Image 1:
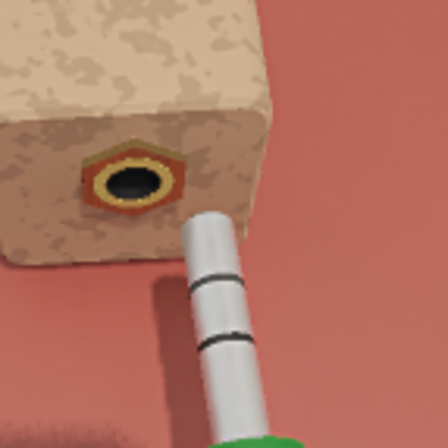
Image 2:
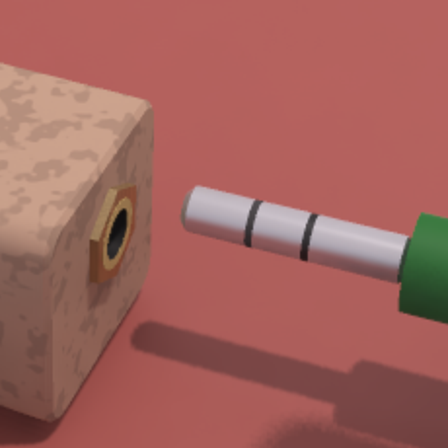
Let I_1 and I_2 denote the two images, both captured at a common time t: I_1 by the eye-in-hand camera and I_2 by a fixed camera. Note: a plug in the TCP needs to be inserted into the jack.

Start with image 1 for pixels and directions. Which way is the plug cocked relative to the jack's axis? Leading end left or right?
Left

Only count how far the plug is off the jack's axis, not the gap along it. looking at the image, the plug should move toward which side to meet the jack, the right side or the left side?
the left side

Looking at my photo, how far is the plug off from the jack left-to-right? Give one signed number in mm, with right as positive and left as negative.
+8.3 mm

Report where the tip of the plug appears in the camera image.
[205, 221]

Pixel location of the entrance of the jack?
[133, 183]

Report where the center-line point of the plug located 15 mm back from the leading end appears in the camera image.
[224, 333]

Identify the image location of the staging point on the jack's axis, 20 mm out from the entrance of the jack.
[144, 328]

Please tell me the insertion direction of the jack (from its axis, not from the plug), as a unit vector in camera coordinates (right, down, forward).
[-0.04, -0.91, 0.41]

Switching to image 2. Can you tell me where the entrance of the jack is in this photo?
[117, 234]

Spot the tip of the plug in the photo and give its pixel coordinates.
[185, 207]

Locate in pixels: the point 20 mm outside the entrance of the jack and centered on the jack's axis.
[262, 275]

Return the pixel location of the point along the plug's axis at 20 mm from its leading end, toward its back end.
[333, 243]

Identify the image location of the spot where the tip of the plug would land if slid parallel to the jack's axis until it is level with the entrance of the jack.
[141, 194]

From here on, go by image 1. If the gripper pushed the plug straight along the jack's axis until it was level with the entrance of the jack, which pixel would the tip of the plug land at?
[200, 177]
